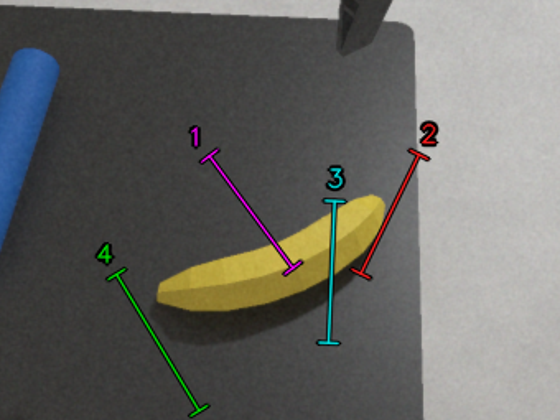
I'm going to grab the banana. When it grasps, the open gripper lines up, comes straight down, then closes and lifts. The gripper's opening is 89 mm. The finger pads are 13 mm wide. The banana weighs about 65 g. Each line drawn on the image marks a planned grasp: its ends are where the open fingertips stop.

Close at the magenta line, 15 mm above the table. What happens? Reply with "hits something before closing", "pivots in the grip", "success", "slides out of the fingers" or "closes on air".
hits something before closing
